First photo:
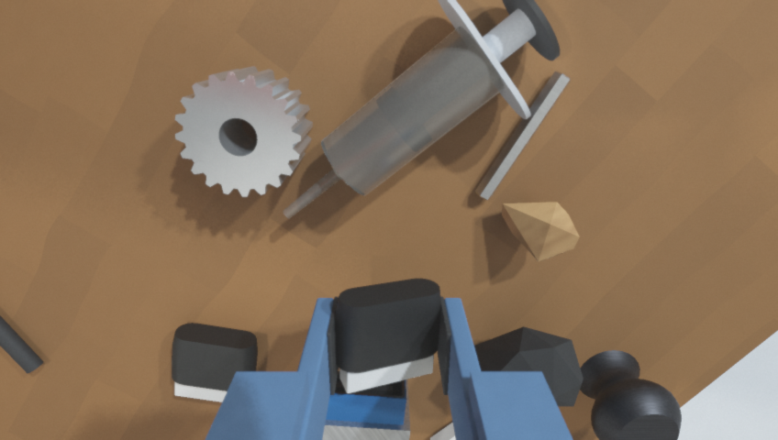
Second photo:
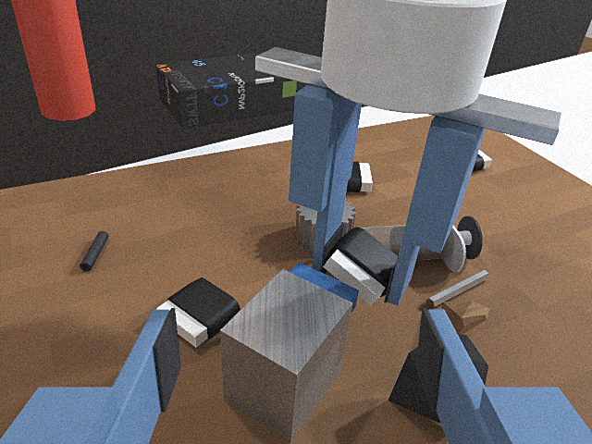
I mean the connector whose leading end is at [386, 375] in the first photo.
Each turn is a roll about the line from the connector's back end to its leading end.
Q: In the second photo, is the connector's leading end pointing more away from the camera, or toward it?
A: toward
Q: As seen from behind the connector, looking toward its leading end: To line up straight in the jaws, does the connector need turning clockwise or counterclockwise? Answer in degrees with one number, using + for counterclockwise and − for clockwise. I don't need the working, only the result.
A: -22
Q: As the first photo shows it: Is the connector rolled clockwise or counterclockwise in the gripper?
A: counterclockwise
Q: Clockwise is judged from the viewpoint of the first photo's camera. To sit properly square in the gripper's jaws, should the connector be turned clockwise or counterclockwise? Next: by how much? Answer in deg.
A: clockwise, 22 deg
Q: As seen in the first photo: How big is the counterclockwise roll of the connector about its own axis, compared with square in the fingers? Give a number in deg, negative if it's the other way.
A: 22
